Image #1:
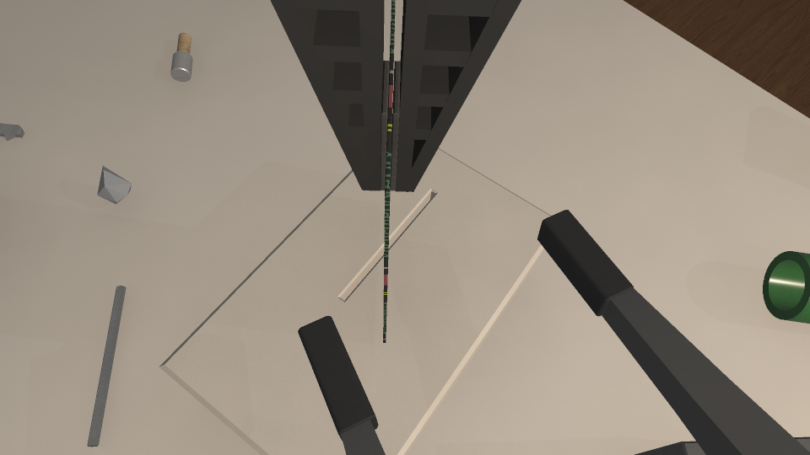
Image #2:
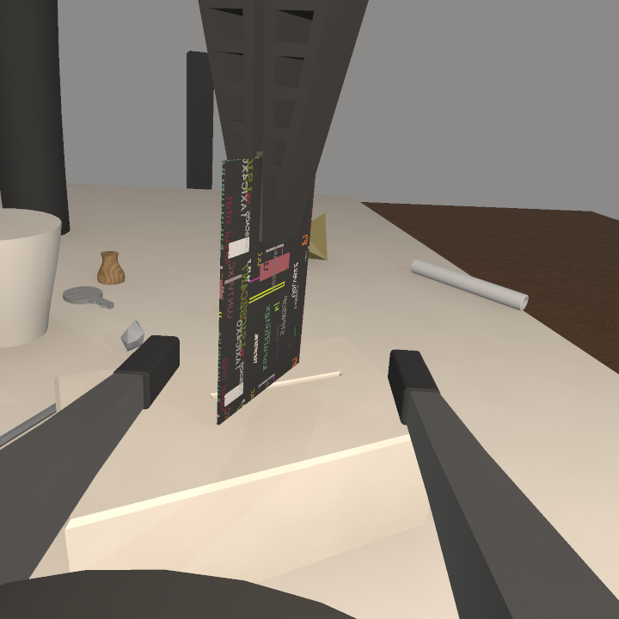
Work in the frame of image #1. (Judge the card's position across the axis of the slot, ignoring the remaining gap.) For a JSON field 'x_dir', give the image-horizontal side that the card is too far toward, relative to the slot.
left
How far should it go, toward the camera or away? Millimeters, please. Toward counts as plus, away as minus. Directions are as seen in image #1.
-11 mm
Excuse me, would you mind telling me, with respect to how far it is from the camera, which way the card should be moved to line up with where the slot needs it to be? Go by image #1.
Farther from the camera
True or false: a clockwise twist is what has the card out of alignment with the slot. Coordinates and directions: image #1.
False
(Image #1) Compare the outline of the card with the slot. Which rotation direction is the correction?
Clockwise
